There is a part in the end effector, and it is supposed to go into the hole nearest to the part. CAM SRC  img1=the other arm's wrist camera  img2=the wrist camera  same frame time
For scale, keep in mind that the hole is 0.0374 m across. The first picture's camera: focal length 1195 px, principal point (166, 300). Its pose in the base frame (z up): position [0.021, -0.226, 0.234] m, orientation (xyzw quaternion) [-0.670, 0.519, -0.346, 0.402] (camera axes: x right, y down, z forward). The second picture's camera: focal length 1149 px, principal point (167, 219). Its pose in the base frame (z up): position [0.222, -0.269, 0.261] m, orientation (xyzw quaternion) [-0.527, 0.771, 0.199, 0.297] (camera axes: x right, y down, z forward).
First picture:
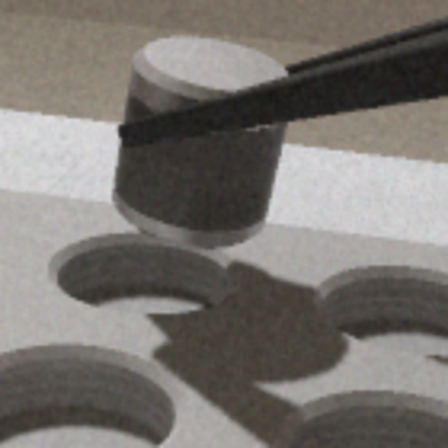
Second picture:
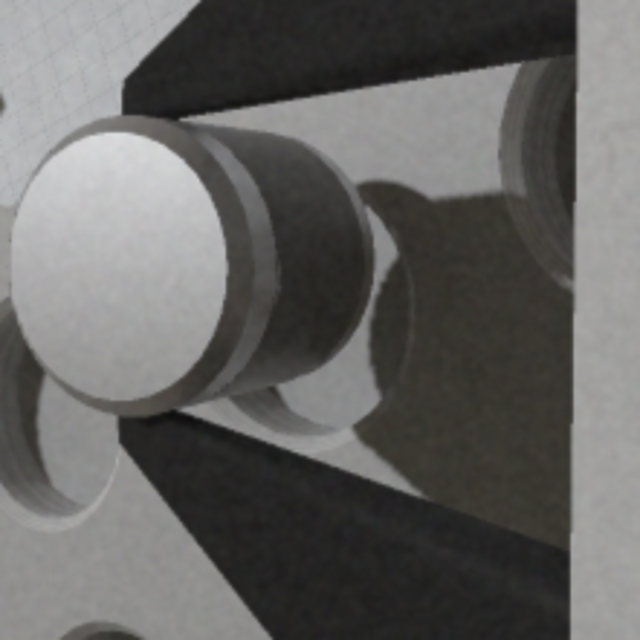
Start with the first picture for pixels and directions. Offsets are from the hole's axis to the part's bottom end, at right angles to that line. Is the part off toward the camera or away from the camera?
away from the camera
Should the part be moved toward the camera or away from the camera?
toward the camera
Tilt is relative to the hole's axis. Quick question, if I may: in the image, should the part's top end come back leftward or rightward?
It should come back 7° leftward.
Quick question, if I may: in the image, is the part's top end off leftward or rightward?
It is off 7° rightward.
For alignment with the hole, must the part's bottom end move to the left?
yes
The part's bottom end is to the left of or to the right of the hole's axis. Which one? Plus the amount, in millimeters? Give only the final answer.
right, 8.2 mm
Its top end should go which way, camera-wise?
Away from the camera.
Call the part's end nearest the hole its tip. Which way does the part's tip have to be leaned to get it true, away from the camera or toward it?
Toward
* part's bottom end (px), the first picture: (187, 215)
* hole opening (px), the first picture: (145, 270)
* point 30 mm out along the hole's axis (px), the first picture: (151, 134)
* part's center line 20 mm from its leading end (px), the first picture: (204, 127)
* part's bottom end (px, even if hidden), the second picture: (265, 257)
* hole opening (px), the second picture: (285, 306)
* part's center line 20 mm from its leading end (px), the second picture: (181, 262)
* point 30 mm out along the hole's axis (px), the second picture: (140, 318)
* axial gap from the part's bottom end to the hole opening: 11.7 mm
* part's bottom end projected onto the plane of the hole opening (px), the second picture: (316, 256)
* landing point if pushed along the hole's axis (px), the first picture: (184, 265)
